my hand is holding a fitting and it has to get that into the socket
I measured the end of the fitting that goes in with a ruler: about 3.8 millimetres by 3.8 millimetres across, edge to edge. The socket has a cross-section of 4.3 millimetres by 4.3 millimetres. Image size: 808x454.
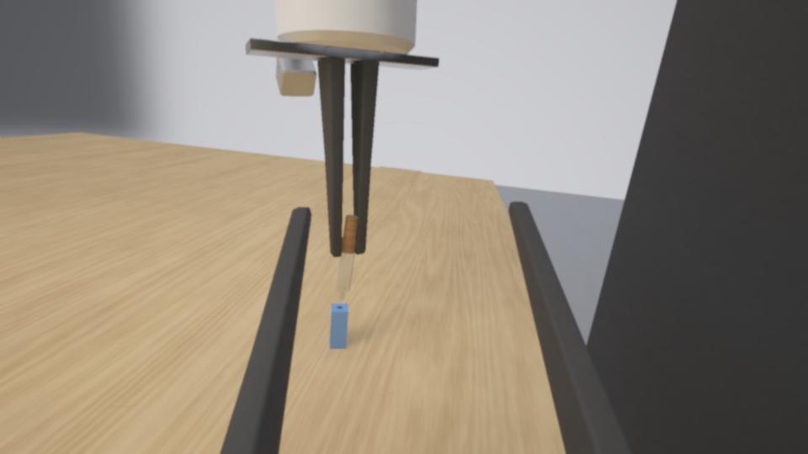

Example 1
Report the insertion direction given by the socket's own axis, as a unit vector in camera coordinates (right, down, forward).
[-0.09, 0.95, 0.29]
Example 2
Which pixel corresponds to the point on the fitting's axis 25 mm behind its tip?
[345, 266]
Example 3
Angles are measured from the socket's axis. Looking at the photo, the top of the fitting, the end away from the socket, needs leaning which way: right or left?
left
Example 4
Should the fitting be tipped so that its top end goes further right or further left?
left
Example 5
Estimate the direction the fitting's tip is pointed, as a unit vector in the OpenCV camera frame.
[-0.17, 0.93, 0.32]
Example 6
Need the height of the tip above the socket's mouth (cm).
0.66
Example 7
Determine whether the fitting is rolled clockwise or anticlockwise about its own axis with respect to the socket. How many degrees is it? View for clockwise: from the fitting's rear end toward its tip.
Unclear from this view: probably between 72.0° clockwise and 12.0° anticlockwise. I'd look again from closer, or from another side.
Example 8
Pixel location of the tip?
[341, 298]
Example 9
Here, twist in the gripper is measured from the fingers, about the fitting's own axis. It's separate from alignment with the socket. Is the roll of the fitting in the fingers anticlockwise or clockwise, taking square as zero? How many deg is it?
Unclear from this view: somewhere between 85.0° clockwise and 1.0° clockwise. A closer look or another angle would help.
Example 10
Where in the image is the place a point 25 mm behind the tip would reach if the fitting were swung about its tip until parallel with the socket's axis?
[342, 265]
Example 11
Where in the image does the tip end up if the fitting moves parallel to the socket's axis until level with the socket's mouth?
[340, 307]
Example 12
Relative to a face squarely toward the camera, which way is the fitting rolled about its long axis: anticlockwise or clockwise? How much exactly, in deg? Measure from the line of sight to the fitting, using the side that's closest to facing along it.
Hard to tell from this view: somewhere between 17.0° clockwise and 68.0° anticlockwise. A closer look or another angle would help.
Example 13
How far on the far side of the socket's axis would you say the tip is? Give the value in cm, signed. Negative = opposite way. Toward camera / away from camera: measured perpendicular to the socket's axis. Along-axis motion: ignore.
0.08
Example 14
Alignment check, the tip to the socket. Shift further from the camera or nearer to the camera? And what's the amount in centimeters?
0.08 cm nearer
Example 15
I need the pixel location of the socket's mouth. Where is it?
[339, 307]
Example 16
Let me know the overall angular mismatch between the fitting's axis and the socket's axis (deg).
4.4
